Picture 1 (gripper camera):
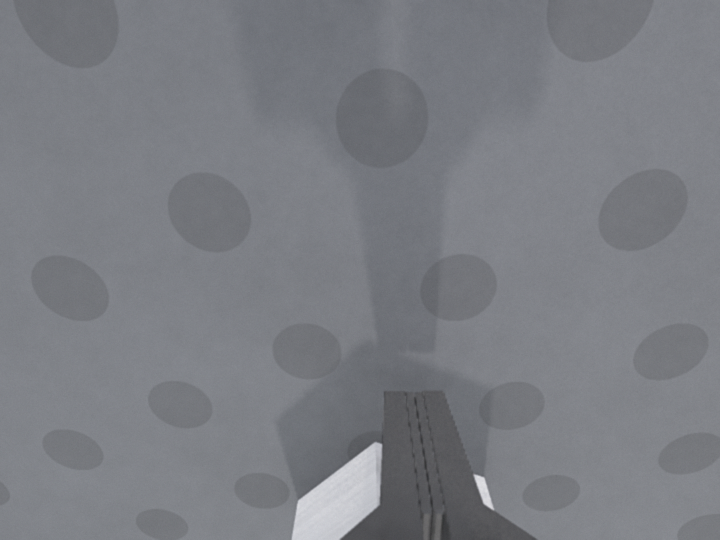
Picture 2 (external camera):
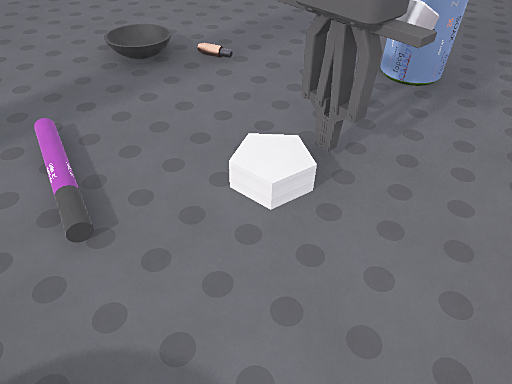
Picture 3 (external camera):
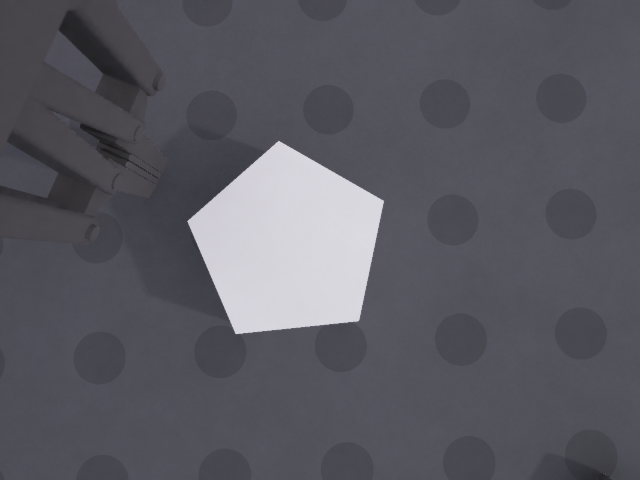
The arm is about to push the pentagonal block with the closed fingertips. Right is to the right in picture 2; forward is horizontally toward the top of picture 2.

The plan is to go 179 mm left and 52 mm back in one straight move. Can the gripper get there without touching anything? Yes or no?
No
